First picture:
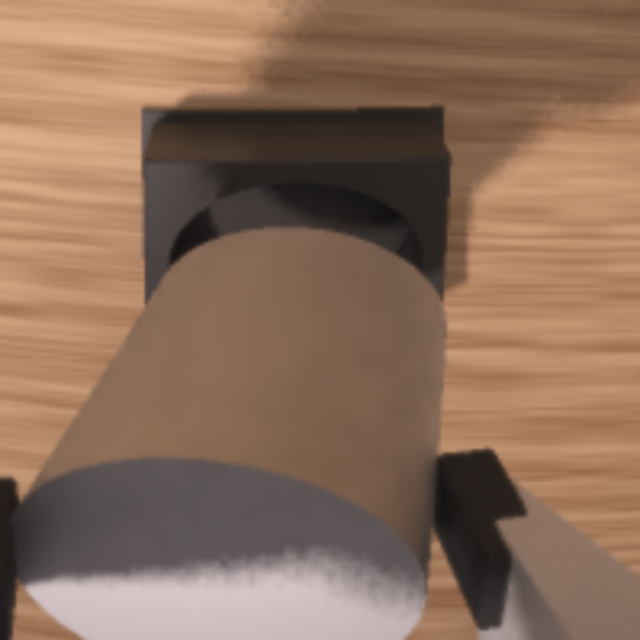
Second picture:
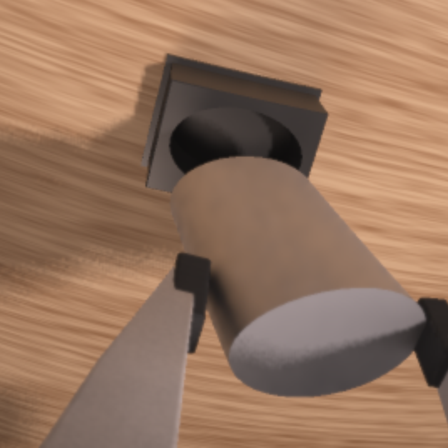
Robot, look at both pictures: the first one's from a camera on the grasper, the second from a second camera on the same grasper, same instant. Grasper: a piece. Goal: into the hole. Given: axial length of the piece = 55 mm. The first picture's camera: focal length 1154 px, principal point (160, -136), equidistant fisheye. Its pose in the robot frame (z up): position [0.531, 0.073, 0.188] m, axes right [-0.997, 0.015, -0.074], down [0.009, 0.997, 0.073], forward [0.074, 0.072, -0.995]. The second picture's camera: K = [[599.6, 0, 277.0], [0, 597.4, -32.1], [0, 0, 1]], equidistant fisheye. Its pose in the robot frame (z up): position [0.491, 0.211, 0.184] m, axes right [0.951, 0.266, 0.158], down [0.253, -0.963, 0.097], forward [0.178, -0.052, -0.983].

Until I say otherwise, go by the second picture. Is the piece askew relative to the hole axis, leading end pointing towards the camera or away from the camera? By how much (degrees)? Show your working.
If it were straight, the piece would be seen about 29° from end-on
It's seen about 34° from end-on
Its back end leans 34 - 29 = 5° away from the camera, so its leading end points towards the camera
Answer: Towards, 5°

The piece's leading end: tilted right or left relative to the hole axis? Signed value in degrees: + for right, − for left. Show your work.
Leading end at (246, 204)
50 mm back along its center line: (323, 329)
If it were straight, that would be at (277, 328)
The difference has a component of 44.4 px right
At about 5.49 px/mm, that's 44.4 / 5.49 = 8.1 mm
Its back end leans asin(8.1 / 50) = 9° that way, so its leading end points left
Answer: -9

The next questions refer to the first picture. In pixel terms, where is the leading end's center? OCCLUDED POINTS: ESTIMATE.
(298, 321)

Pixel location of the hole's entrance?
(296, 265)

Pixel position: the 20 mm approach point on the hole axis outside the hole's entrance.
(301, 322)

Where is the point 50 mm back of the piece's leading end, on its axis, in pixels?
(221, 546)

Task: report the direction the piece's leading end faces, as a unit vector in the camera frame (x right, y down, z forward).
[0.25, -0.08, 0.96]

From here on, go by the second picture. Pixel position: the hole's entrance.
(236, 152)

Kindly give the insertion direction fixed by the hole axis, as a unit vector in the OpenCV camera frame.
[-0.16, -0.10, 0.98]

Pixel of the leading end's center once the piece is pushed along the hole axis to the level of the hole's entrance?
(236, 163)

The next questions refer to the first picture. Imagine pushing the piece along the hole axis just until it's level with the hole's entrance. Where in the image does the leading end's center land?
(291, 245)

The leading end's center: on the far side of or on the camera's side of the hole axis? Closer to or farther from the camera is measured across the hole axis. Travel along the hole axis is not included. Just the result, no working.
Camera's side

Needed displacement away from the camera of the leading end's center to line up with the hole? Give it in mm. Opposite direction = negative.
3.5
